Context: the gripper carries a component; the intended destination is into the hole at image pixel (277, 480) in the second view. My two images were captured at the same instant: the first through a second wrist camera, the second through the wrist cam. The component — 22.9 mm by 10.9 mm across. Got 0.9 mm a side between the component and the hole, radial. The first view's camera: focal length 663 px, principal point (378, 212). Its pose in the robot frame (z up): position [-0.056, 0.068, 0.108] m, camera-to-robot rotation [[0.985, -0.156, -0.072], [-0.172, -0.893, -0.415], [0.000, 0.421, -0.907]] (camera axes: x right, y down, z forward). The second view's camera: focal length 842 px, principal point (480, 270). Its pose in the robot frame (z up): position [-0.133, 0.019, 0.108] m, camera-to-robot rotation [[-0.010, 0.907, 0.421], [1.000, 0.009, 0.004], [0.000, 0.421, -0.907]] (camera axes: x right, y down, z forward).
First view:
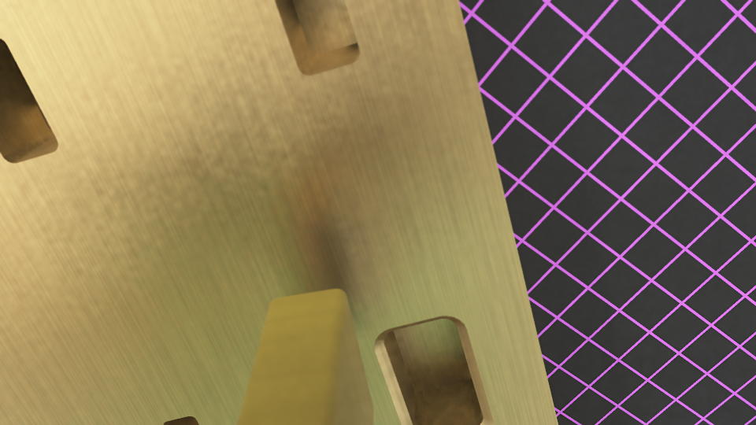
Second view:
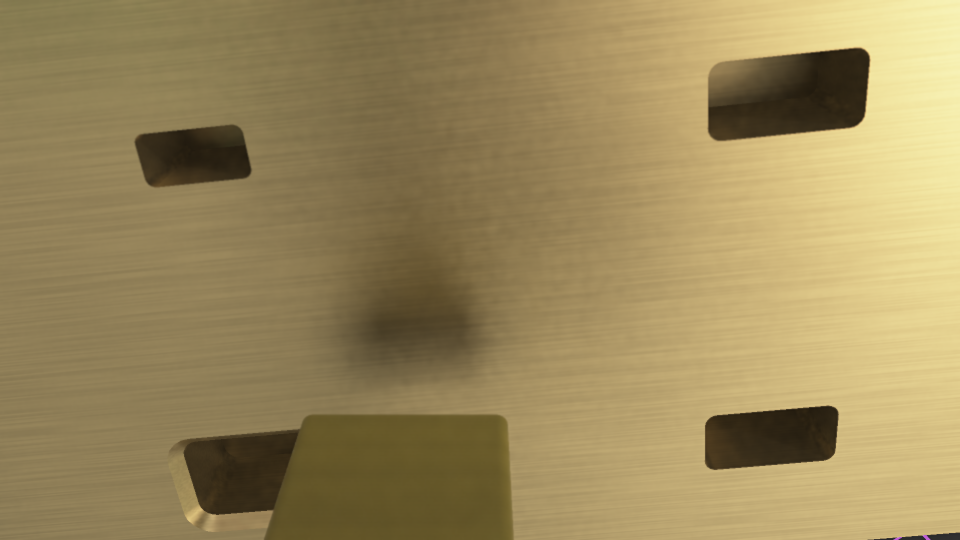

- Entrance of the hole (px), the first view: (435, 387)
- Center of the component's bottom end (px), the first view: (323, 358)
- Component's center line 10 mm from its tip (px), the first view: (318, 406)
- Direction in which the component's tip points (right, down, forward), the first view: [0.00, -0.42, 0.91]
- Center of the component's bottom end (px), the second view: (406, 452)
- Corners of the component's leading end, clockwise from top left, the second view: (301, 412), (508, 412), (506, 490), (309, 490)
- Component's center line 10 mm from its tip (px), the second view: (398, 512)
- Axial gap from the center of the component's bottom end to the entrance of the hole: 13.1 mm
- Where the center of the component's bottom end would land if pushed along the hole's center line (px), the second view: (414, 389)
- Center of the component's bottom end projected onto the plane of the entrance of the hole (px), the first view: (329, 308)
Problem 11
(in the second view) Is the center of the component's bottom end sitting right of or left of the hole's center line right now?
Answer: Right
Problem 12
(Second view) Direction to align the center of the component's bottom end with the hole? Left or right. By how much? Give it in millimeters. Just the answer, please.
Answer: 14.6 mm left
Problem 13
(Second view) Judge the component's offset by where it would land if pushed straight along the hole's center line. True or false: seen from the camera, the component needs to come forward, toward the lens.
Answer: False
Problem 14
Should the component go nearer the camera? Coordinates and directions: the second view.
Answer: No
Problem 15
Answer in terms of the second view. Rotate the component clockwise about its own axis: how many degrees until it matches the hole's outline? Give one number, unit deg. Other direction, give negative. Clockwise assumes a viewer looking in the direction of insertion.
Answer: -6
